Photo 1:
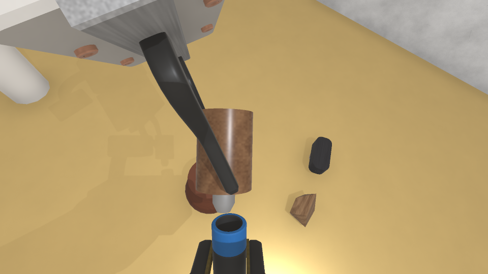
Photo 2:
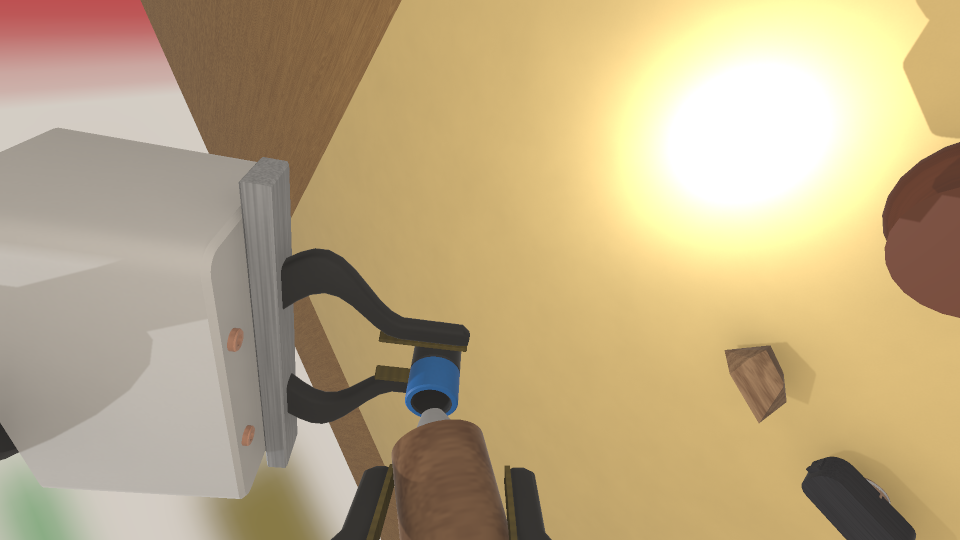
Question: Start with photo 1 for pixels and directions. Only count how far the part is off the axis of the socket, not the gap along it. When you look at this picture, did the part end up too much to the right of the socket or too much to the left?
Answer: left
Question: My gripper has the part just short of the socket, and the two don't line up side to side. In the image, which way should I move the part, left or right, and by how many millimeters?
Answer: Right, 2 mm
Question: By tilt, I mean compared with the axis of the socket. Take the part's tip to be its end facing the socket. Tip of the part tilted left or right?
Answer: Left
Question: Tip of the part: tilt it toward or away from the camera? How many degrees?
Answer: Away, 15°
